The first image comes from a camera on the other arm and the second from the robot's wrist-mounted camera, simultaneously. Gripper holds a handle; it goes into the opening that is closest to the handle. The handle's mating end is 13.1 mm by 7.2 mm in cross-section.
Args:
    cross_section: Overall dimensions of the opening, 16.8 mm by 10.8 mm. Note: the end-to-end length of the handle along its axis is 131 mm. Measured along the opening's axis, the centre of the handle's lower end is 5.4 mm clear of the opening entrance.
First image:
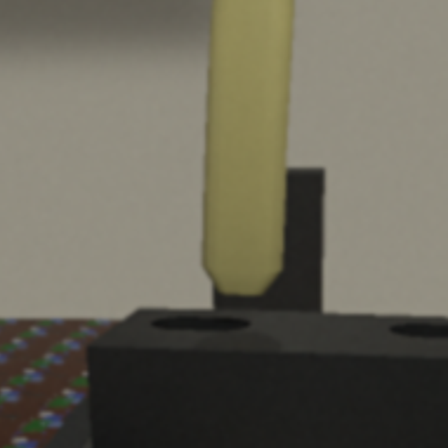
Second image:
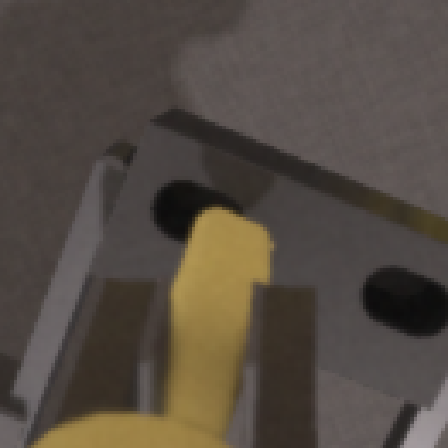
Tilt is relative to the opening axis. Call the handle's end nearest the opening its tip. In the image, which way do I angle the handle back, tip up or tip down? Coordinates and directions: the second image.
Tip down
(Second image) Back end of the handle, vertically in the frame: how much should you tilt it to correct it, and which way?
4°, up
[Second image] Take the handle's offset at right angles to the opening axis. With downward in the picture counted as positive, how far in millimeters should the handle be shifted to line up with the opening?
-2 mm
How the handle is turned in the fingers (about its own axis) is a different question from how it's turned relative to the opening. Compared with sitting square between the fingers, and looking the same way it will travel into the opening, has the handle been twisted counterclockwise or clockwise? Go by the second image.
clockwise
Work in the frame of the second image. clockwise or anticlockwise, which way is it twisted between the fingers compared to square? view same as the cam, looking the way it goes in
clockwise
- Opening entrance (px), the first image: [200, 323]
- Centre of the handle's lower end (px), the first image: [240, 291]
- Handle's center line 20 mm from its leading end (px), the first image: [245, 168]
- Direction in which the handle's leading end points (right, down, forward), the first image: [-0.06, 0.95, 0.30]
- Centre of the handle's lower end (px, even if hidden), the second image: [234, 231]
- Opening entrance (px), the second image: [198, 216]
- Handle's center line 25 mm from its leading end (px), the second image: [226, 269]
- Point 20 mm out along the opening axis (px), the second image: [187, 235]
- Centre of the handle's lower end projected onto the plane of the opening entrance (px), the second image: [235, 226]
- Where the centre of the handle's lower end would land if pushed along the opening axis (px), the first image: [240, 323]
